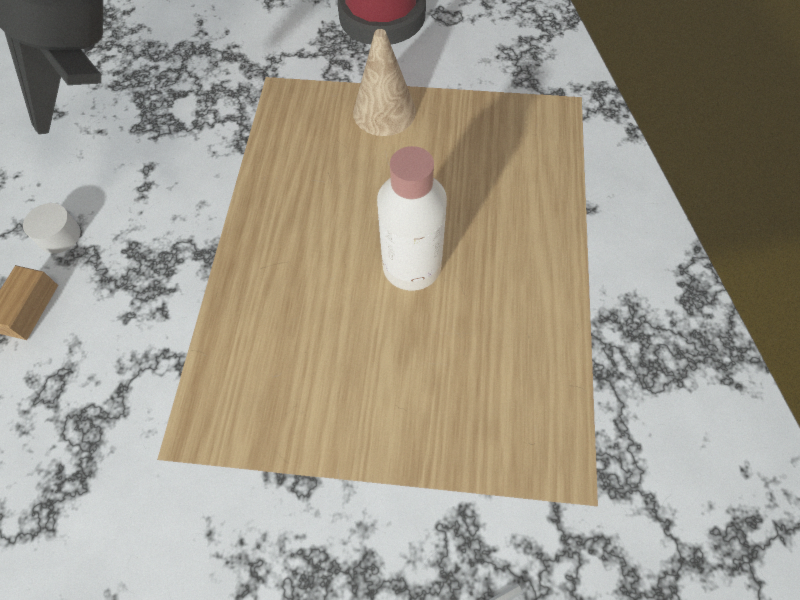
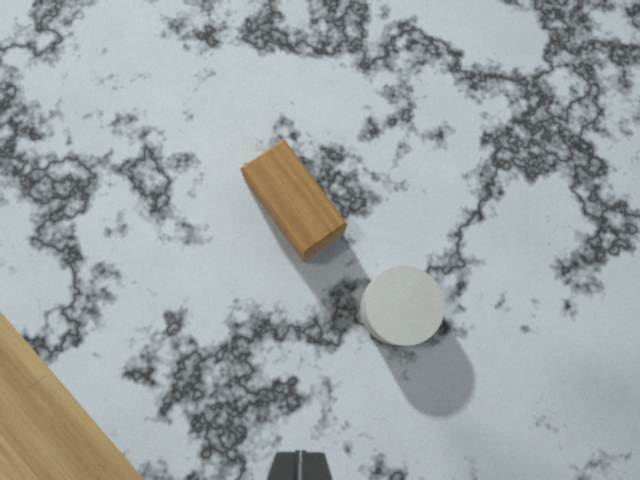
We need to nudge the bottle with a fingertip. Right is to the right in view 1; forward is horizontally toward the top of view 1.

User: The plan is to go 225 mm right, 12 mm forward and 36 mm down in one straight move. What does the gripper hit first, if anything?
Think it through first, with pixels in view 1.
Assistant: Path of the gripper's tip: (40, 130) to (393, 149)
Height above the table: 135 mm to 99 mm
Nothing is in the way.
Answer: Nothing
